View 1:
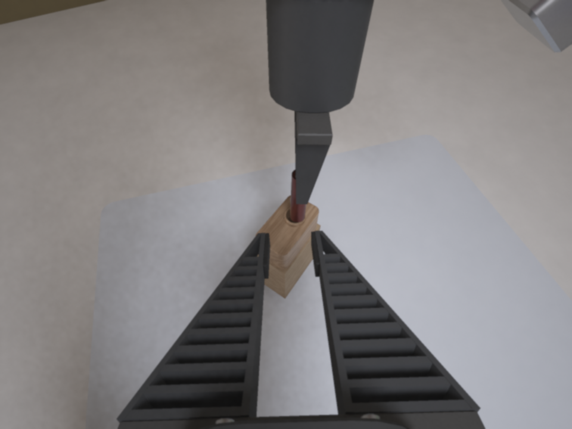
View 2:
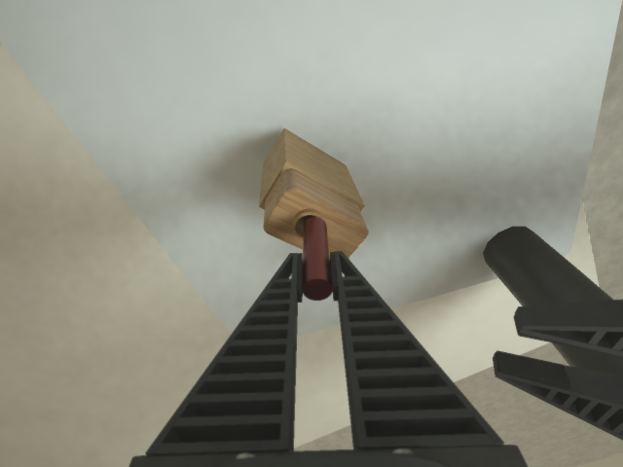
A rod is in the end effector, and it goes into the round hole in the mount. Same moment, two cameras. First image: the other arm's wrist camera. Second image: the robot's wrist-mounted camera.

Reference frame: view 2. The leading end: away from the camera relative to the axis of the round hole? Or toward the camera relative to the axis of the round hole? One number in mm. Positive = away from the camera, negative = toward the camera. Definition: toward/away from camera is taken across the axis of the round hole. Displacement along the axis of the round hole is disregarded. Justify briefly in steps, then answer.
View 2: leading end at (315, 226), round hole at (309, 227)
View 1: leading end at (297, 216), round hole at (295, 215)
Let g be the gap along the axis, d the offset away from view 2's camera, and s the offset to the right in view 2
s ≈ 3.4 mm
In view 2 it looks 0.4 mm out along the axis: 0.55 g + 0.83 d - 0.01 s = 0.4
In view 1 it looks 2.3 mm across the axis (right is positive): -0.99 d + 0.15 s = 2.3
Solving: g = 3.5 mm, d = -1.8 mm
Answer: -1.8

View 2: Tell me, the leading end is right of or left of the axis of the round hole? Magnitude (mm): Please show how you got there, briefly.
Leading end at (315, 226), round hole at (309, 227)
Gap along the axis ≈ 3.5 mm
Pushed straight in, it lands at (314, 223)
Its miss has a component of 5.8 px right
Scale that way ≈ 1.71 px/mm
Offset = 5.8 / 1.71 = 3.4 mm
Answer: 3.4 mm right

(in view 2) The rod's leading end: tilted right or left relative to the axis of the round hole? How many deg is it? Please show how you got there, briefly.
Leading end at (315, 226)
50 mm back along its center line: (317, 287)
If it were straight, that would be at (326, 288)
The difference has a component of 8.5 px left
At about 2.26 px/mm, that's 8.5 / 2.26 = 3.8 mm
Its tail end leans asin(3.8 / 50) = 4° that way, so its leading end points right
Answer: 4° right

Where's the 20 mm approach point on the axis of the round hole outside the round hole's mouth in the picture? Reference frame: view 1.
(295, 202)

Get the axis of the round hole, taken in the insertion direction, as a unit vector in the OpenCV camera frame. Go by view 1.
[0.00, 0.55, 0.84]

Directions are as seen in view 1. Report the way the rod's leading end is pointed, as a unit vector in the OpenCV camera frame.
[-0.01, 0.61, 0.79]

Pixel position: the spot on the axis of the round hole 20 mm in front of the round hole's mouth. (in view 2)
(312, 247)

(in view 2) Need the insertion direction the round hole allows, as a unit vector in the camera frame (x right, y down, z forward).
[-0.09, -0.56, 0.82]

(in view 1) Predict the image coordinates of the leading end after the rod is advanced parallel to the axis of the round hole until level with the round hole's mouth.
(297, 218)
